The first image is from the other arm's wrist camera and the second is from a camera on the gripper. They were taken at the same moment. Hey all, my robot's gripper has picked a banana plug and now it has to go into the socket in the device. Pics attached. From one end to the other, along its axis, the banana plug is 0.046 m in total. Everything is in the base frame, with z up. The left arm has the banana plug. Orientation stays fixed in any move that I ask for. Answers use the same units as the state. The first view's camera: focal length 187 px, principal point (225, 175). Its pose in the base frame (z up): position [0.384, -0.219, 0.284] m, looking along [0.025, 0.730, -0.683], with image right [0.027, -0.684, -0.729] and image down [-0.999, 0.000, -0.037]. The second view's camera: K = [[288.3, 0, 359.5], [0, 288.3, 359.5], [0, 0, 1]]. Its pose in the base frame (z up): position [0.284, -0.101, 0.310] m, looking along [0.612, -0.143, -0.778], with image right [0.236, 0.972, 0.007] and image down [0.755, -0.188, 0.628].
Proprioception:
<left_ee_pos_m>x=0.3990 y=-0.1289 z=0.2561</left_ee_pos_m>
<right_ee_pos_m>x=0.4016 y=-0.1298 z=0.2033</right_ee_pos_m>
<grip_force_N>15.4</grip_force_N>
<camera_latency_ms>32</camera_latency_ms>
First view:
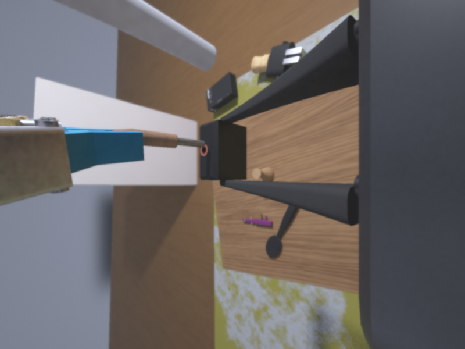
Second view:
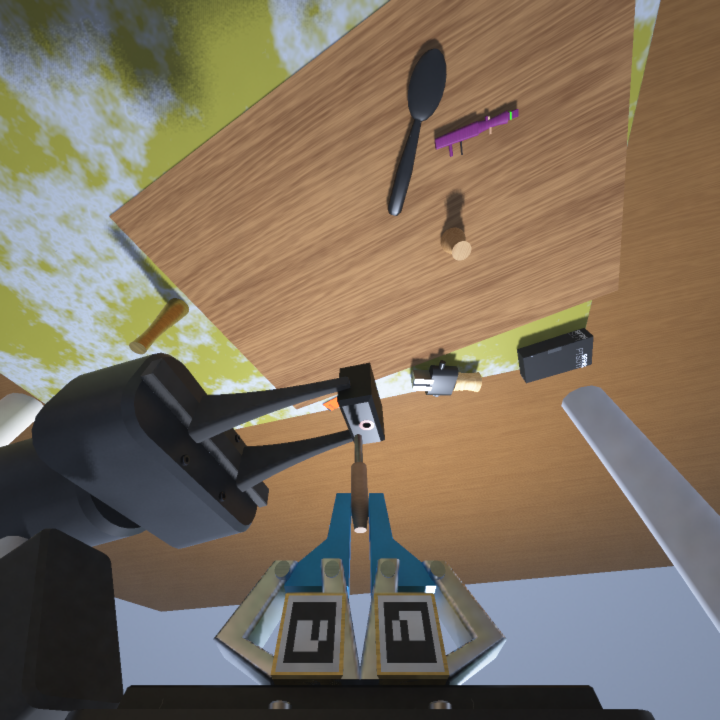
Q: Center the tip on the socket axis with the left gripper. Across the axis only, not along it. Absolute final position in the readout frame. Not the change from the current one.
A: x=0.3964 y=-0.1237 z=0.2560
